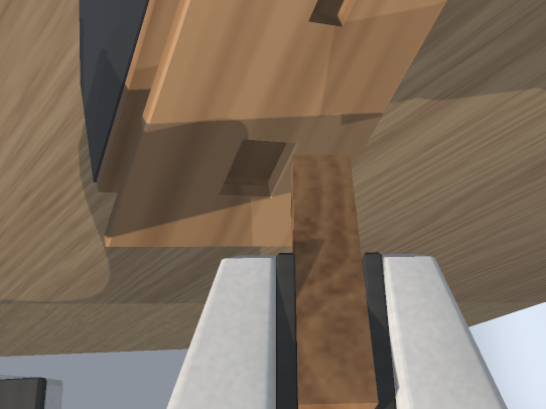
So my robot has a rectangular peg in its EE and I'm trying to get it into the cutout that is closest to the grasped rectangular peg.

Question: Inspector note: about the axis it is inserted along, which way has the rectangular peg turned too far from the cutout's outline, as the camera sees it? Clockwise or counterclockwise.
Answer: counterclockwise
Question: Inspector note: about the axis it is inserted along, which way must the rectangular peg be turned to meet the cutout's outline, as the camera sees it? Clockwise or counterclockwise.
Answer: clockwise
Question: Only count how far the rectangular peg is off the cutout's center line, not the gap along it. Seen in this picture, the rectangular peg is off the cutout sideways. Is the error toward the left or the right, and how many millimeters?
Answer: Toward the right, 8.0 mm
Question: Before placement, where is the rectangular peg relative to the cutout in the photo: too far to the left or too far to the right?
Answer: It's too far to the right.
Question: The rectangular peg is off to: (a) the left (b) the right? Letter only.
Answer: b
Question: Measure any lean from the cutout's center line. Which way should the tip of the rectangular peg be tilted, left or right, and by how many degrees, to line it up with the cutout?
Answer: Left, 13 degrees
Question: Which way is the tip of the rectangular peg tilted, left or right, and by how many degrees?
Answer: Right, 13 degrees
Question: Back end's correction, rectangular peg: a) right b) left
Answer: a
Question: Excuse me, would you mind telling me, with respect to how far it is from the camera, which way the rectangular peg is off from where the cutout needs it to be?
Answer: Too near the camera
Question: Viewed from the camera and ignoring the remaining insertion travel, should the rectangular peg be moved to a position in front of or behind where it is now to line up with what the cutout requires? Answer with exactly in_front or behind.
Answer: behind
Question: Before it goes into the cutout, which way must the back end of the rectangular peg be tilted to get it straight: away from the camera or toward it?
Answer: The back end must be tilted 8° away from the camera.
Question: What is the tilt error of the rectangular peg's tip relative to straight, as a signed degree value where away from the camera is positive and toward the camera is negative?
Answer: +8°
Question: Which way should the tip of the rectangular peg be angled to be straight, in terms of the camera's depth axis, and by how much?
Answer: Toward the camera, 8°
